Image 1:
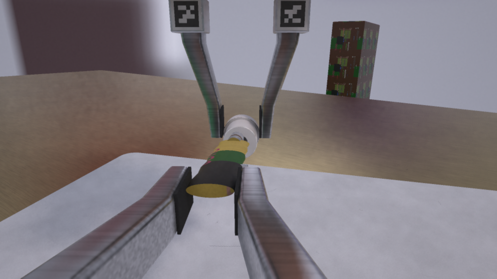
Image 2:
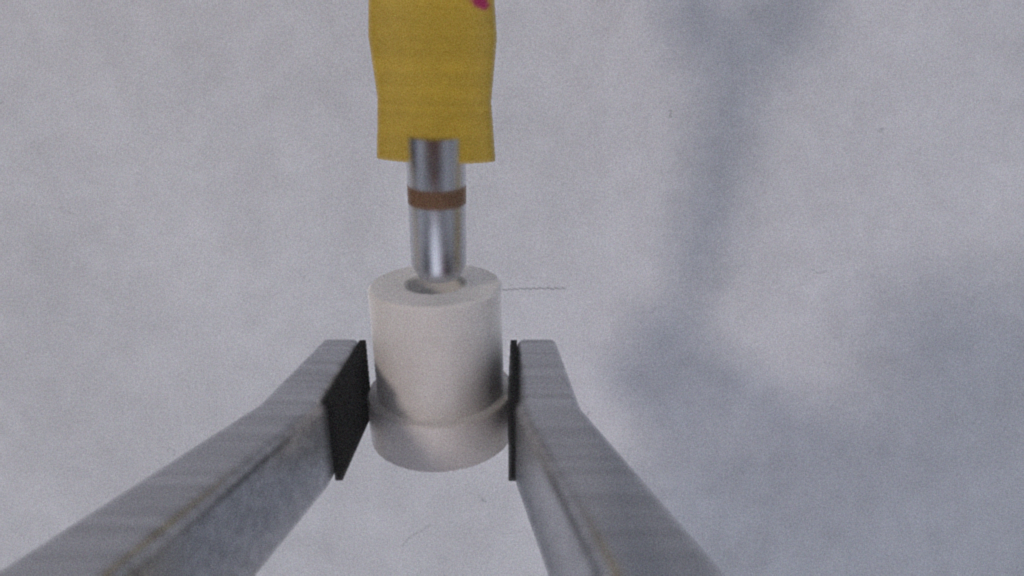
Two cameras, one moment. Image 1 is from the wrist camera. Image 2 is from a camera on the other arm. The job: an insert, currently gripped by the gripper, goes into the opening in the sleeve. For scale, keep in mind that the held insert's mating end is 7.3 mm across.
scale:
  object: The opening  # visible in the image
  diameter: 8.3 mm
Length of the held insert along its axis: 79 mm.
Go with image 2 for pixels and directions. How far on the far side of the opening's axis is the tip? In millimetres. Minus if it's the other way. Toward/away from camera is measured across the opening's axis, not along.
-3.8
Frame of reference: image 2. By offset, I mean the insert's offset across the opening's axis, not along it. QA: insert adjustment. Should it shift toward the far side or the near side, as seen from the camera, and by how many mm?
Far side, 3.8 mm
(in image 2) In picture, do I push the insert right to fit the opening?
No
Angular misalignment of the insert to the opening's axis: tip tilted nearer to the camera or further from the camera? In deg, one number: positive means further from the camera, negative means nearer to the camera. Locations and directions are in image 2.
6
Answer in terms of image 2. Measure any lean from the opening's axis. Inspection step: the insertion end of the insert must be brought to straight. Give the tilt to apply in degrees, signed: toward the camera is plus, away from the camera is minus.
6°
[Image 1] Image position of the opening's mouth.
(239, 142)
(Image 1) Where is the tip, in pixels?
(237, 137)
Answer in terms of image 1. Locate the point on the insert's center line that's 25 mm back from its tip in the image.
(232, 148)
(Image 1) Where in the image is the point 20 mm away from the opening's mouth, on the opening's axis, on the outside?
(237, 155)
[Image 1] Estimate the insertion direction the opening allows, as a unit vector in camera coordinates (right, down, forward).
[0.03, -0.28, 0.96]
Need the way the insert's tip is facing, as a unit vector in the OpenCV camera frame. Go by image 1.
[0.06, -0.19, 0.98]
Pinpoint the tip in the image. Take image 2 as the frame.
(439, 274)
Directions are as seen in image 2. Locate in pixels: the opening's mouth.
(435, 283)
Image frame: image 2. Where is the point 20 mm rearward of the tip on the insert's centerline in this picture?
(434, 122)
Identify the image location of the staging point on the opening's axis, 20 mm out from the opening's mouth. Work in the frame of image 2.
(427, 138)
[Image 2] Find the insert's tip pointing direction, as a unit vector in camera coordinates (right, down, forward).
[-0.02, 0.90, 0.43]
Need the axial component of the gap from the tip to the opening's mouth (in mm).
2.6 mm
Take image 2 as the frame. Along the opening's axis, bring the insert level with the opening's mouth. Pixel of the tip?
(440, 292)
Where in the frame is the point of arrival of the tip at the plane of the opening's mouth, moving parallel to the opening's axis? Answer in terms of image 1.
(237, 136)
